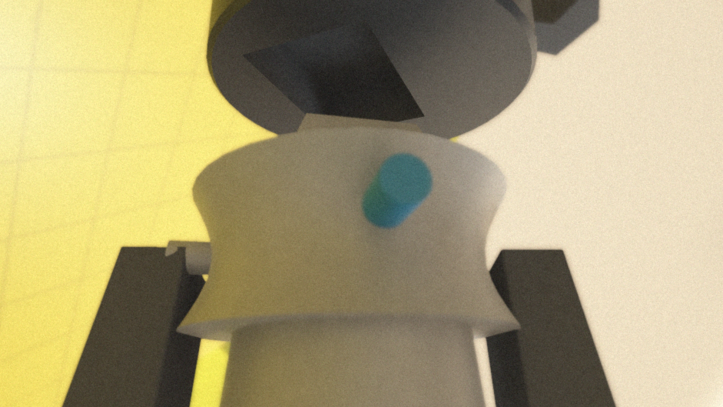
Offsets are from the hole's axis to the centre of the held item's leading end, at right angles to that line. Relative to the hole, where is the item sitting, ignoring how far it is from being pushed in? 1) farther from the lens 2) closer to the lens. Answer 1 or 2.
1

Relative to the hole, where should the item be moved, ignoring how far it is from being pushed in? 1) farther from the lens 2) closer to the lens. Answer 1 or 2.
2

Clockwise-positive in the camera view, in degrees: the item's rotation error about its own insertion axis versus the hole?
35°

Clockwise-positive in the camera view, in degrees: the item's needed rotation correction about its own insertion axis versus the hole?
-35°

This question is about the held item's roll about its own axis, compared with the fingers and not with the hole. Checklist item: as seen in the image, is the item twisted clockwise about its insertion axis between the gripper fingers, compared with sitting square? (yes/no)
Yes

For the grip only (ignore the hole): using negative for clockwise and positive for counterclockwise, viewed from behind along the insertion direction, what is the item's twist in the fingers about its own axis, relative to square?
-10°

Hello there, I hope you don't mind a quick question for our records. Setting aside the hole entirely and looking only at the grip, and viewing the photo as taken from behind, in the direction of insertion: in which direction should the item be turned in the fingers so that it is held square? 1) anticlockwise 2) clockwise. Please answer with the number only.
1

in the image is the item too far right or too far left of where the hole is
too far right

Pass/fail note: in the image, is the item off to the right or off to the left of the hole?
Off to the right
